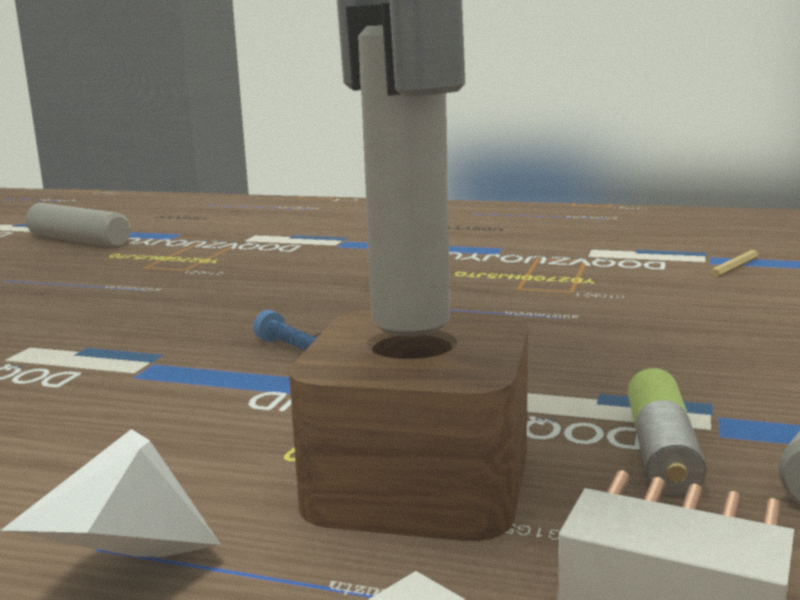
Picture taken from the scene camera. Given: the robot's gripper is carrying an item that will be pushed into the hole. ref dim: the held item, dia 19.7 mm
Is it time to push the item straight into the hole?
Yes. It's lined up and straight, so push it straight in.
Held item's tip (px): (410, 325)
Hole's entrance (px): (411, 342)
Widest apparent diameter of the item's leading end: 62 px
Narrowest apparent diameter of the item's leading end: 20 px
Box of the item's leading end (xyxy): [379, 315, 442, 336]
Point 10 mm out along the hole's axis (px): (410, 304)
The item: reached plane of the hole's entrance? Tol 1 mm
No
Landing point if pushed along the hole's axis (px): (411, 342)
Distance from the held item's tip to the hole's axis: 0.1 mm
